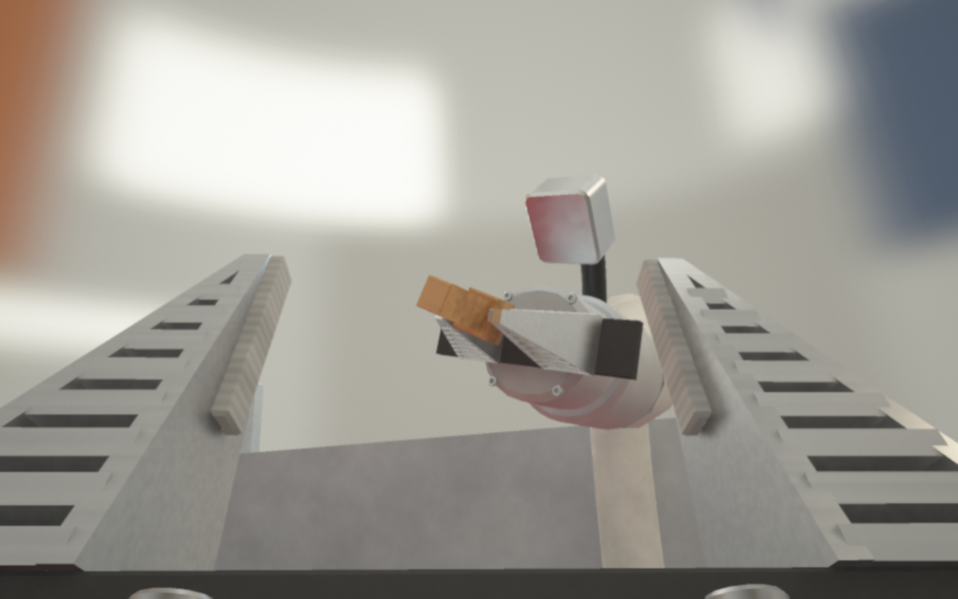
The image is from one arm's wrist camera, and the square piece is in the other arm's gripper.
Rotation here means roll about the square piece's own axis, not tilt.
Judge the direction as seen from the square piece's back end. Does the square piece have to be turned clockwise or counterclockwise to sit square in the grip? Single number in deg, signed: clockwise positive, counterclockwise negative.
+15
